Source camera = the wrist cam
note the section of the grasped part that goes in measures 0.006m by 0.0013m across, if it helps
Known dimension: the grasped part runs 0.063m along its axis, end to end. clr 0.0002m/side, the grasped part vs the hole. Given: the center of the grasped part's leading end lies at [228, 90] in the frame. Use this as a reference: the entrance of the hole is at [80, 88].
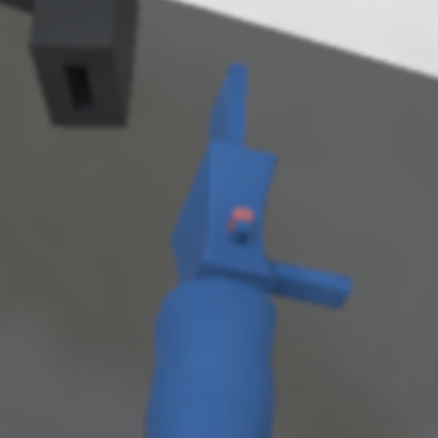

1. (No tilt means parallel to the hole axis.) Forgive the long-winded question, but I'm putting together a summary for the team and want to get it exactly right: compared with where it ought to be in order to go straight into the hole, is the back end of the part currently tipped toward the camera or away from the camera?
Toward
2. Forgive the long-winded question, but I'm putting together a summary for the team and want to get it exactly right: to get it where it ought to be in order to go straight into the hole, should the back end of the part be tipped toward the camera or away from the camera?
Away
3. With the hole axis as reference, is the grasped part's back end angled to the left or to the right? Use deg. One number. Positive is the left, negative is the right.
1
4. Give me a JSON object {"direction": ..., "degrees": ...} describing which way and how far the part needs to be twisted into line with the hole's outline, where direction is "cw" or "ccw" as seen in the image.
{"direction": "ccw", "degrees": 19}
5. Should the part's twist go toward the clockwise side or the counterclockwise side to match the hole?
counterclockwise
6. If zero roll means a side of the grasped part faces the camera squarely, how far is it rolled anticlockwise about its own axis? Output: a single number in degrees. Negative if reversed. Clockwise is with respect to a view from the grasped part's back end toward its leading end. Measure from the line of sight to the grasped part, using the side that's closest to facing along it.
-14
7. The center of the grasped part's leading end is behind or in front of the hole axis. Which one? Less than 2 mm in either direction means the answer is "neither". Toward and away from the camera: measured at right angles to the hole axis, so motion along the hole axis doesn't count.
in front
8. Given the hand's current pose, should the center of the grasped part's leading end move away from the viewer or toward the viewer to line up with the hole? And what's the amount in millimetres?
2.7 mm away
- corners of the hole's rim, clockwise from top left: [62, 63], [85, 64], [96, 112], [75, 111]
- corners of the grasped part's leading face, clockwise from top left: [231, 60], [247, 64], [225, 118], [209, 114]
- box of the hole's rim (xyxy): [62, 63, 96, 112]
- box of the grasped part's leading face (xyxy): [209, 60, 247, 118]
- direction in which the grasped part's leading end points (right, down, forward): [0.02, -0.75, 0.66]
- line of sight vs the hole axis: 56°
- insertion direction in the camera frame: [0.03, -0.86, 0.50]
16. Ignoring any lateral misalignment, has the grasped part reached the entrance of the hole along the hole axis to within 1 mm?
yes
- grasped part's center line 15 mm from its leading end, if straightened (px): [218, 262]
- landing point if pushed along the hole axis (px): [228, 82]
